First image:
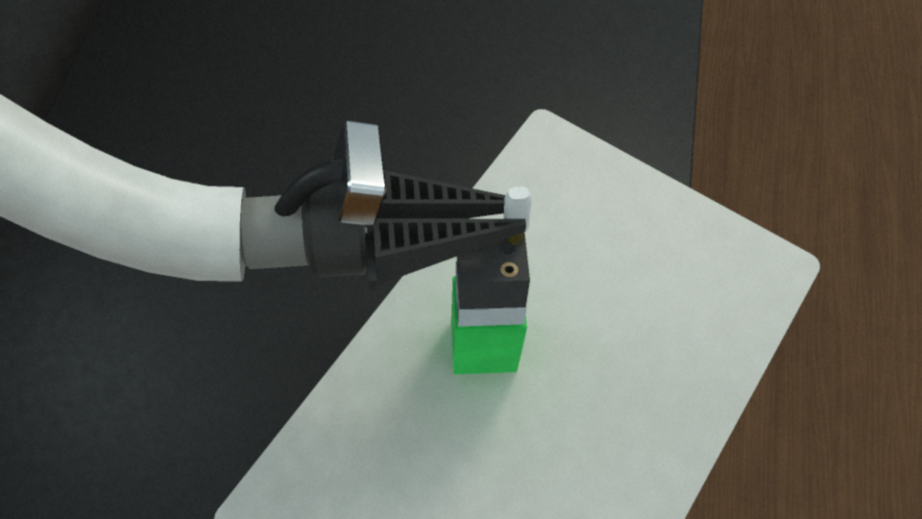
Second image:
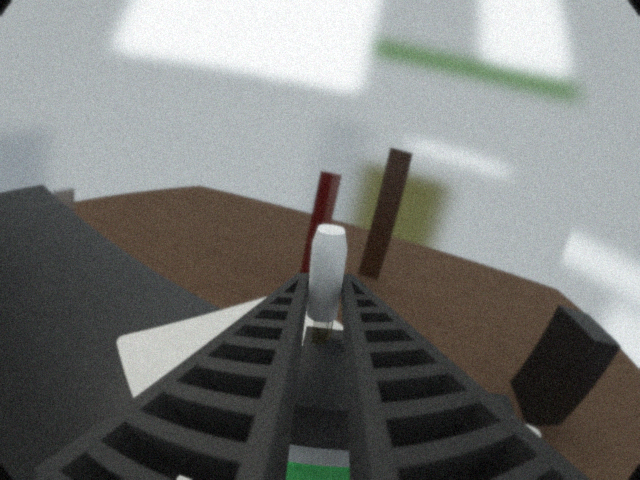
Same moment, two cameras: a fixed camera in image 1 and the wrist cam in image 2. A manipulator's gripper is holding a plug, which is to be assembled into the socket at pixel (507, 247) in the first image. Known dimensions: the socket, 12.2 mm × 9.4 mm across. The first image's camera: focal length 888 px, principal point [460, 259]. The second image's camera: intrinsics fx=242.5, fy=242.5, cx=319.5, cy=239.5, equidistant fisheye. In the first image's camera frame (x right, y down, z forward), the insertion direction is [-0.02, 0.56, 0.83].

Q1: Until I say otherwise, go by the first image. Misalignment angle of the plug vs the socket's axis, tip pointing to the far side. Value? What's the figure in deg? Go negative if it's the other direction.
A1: 0.3
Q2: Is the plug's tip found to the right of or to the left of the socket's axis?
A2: Right
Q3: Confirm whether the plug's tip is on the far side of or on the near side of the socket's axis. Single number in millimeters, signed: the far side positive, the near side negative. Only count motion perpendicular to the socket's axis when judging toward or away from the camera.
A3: 8
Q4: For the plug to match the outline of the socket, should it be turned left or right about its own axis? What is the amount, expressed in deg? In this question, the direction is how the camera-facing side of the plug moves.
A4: Left, 2.8 degrees
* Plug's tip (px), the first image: [515, 238]
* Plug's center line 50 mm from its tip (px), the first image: [518, 194]
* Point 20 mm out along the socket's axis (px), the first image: [509, 230]
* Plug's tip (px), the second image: [318, 336]
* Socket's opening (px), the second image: [333, 347]
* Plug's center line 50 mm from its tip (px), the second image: [330, 235]
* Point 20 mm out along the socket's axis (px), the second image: [339, 311]
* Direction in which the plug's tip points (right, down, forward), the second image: [-0.09, 0.95, 0.31]
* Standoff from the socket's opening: 0 mm
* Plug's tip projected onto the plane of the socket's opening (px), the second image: [318, 336]
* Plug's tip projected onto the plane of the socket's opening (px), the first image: [515, 238]
